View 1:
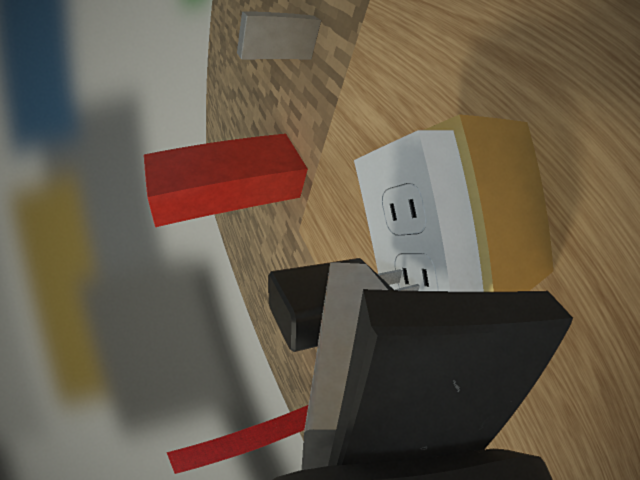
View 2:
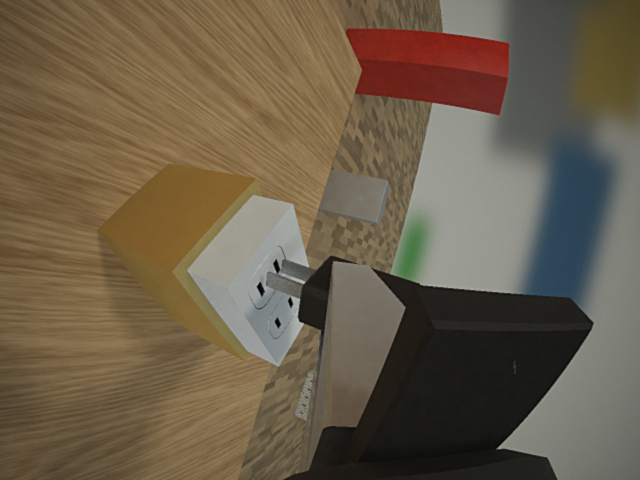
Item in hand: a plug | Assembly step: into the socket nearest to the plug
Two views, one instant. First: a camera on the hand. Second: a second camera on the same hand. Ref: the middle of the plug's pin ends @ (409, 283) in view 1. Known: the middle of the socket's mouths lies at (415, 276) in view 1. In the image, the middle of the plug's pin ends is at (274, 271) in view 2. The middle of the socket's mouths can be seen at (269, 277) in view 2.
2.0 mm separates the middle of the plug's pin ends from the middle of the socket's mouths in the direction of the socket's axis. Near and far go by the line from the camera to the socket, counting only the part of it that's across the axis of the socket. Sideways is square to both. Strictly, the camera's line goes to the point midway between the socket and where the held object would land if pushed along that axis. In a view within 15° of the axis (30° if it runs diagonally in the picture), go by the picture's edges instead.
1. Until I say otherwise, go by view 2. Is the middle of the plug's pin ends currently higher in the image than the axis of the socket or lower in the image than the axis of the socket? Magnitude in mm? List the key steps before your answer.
Tip at (274, 271), socket at (269, 277)
Gap along the axis ≈ 2.0 mm
Pushed straight in, it lands at (270, 270)
Its miss has a component of 7.7 px up in the image
Scale that way ≈ 2.39 px/mm
Offset = 7.7 / 2.39 = 3.2 mm
Final answer: higher, 3.2 mm

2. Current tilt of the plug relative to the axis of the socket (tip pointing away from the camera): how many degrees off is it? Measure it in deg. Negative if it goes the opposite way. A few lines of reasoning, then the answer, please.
If it were straight, the plug would be seen about 61° from end-on
It's seen about 67° from end-on
Its rear end leans 67 - 61 = 6° farther from the camera, so its tip points closer to the camera
Final answer: -6

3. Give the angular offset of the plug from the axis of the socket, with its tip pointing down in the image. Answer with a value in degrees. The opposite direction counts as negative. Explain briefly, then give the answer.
Tip at (274, 271)
20 mm back along its center line: (318, 287)
If it were straight, that would be at (317, 286)
The difference has a component of 0.6 px down in the image
At about 2.55 px/mm, that's 0.6 / 2.55 = 0.2 mm
Its rear end leans asin(0.2 / 20) = 1° that way, so its tip points up in the image
Final answer: -1

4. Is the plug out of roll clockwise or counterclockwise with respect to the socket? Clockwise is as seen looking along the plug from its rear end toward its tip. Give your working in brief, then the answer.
Across its tip, its midline runs from (274, 278) to (275, 265)
Matched to the socket, that would run from (275, 275) to (273, 267)
So it's rolled about 26° clockwise
Final answer: clockwise

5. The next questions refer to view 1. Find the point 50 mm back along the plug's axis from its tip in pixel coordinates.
(300, 306)

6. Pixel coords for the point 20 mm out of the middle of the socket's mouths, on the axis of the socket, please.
(379, 291)

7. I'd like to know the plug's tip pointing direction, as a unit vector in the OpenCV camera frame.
[0.92, -0.11, 0.39]

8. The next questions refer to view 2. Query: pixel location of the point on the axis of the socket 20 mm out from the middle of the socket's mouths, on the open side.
(310, 293)

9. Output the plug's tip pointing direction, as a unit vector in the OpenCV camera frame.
[-0.91, -0.29, 0.29]

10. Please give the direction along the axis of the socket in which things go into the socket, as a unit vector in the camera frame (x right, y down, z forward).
[-0.88, -0.25, 0.40]

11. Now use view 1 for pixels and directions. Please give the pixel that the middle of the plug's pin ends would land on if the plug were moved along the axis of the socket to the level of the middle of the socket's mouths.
(412, 281)

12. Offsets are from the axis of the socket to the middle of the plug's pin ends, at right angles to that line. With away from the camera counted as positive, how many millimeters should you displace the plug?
-3.0 mm
